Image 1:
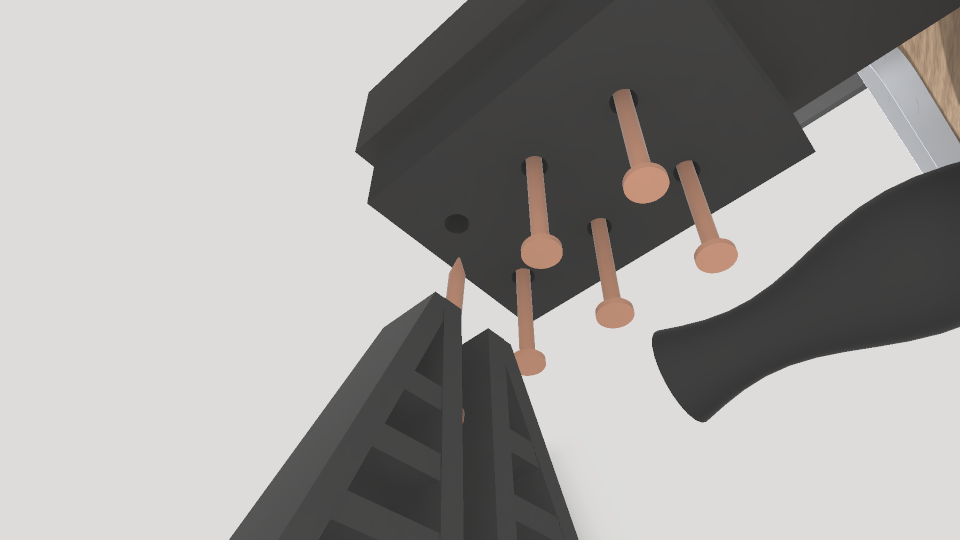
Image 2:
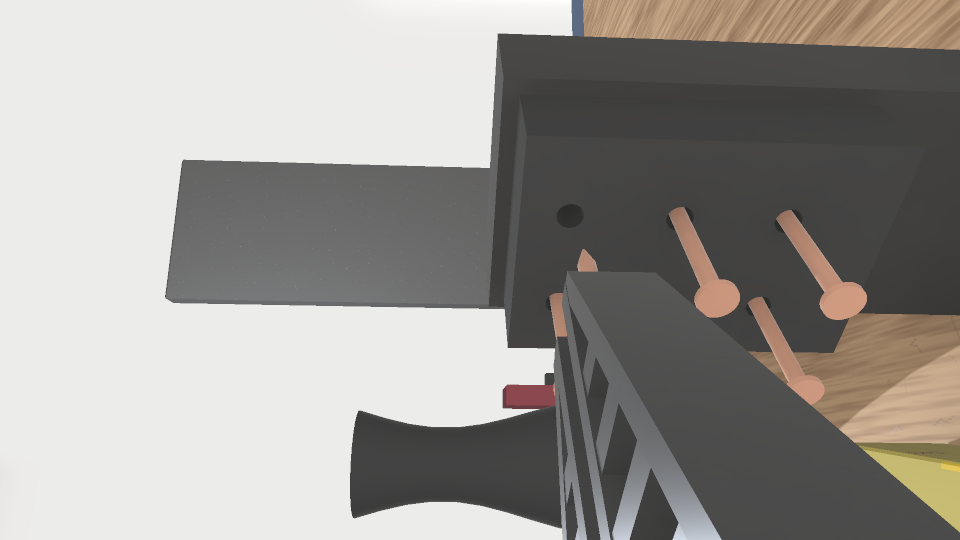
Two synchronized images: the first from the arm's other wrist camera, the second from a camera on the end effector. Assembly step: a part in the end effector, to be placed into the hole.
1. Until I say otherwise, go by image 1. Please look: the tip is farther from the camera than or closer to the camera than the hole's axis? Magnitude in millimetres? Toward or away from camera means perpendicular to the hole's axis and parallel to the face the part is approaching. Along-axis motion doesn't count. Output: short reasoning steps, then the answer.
Image 1: tip at [458, 258], hole at [457, 223]
Image 2: tip at [583, 250], hole at [570, 216]
Let g be the gap along the axis, d the offset away from image 1's camera, and s the offset to the right in image 1
s ≈ 0.6 mm
In image 1 it looks 5.6 mm out along the axis: 0.64 g + 0.76 d = 5.6
In image 2 it looks 0.8 mm across the axis (right is positive): -0.9 d + 0.44 s = 0.8
Solving: g = 9.5 mm, d = -0.6 mm
Answer: closer, 0.6 mm

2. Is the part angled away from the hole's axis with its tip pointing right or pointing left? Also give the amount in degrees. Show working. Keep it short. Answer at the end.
Tip at [458, 258]
10 mm back along its center line: [454, 301]
If it were straight, that would be at [457, 302]
The difference has a component of 3.1 px left
At about 6.49 px/mm, that's 3.1 / 6.49 = 0.5 mm
Its rear end leans asin(0.5 / 10) = 3° that way, so its tip points right
Answer: right, 3°

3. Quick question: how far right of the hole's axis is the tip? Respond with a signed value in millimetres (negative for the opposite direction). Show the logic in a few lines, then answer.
Tip at [458, 258], hole at [457, 223]
Gap along the axis ≈ 9.4 mm
Pushed straight in, it lands at [460, 221]
Its miss has a component of 3.2 px right
Scale that way ≈ 5.75 px/mm
Offset = 3.2 / 5.75 = 0.6 mm
Answer: 0.6
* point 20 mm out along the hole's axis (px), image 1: [453, 307]
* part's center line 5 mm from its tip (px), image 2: [587, 269]
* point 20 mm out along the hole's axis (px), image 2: [588, 294]
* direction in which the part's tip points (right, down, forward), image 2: [0.00, -0.56, 0.83]
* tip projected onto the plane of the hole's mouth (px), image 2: [575, 216]
